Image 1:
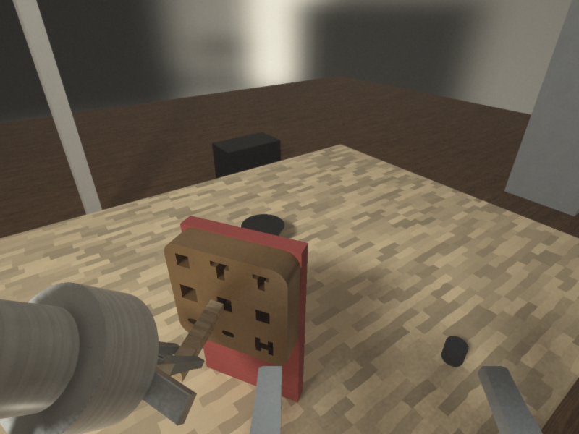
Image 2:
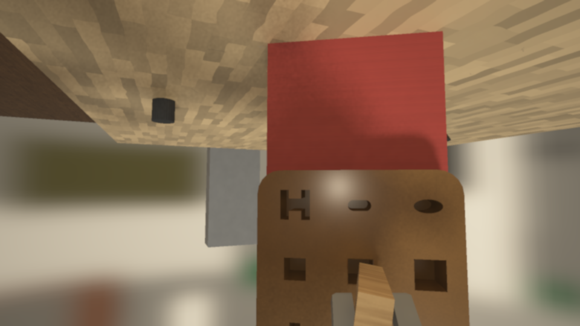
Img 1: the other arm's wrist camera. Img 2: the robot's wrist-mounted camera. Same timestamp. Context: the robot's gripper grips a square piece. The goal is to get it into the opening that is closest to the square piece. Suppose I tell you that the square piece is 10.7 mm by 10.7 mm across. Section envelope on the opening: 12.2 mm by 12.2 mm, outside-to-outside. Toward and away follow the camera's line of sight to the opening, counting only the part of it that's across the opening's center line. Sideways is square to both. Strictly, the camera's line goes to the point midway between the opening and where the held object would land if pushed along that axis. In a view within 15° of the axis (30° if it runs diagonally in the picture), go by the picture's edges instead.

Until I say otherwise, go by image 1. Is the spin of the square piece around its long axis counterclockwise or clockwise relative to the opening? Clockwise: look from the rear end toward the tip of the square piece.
clockwise
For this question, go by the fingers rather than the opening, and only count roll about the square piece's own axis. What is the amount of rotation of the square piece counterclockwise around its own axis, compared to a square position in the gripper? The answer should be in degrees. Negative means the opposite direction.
-9
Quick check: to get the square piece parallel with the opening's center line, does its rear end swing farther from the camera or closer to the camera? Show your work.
If it were straight, the square piece would be seen about 56° from end-on
It's seen about 58° from end-on
Its rear end leans 58 - 56 = 2° farther from the camera, so its tip points closer to the camera
So: closer
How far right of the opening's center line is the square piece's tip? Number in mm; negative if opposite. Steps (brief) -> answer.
Tip at [217, 305], opening at [224, 304]
Gap along the axis ≈ 3.8 mm
Pushed straight in, it lands at [219, 302]
Its miss has a component of 4.8 px left
Scale that way ≈ 1.29 px/mm
Offset = 4.8 / 1.29 = 3.7 mm
So: -3.7
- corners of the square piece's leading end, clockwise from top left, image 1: [210, 299], [223, 303], [223, 312], [211, 308]
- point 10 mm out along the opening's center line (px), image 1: [217, 313]
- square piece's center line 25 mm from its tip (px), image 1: [200, 332]
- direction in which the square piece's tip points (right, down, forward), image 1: [0.31, -0.56, 0.77]
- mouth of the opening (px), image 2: [360, 272]
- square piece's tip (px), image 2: [369, 276]
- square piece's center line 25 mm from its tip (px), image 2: [370, 288]
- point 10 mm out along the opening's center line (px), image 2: [361, 278]
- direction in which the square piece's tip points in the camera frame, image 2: [0.22, 0.16, 0.96]
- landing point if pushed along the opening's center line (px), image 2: [368, 274]
